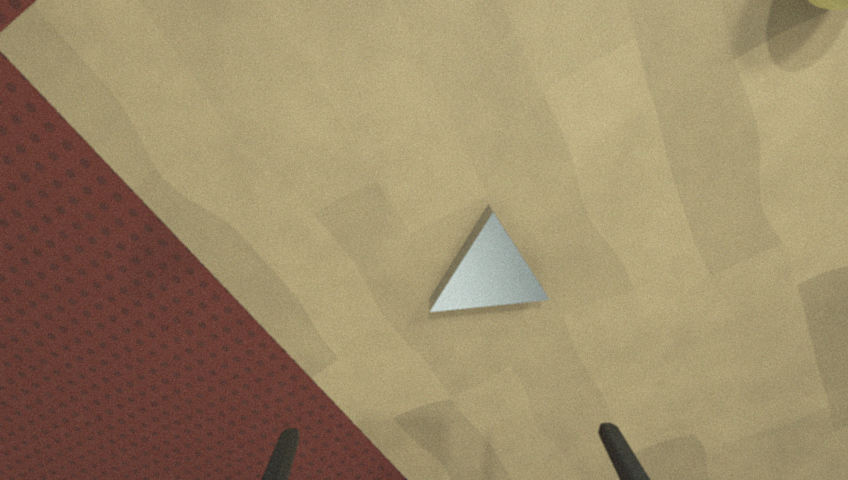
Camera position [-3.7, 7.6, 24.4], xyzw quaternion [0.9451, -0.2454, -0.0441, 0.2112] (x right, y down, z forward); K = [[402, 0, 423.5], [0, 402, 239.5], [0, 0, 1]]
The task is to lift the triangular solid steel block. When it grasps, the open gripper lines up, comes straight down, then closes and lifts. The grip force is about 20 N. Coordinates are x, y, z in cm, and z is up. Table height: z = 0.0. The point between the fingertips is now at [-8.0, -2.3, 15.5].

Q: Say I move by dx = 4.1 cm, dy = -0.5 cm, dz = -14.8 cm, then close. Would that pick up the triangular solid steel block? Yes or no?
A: No
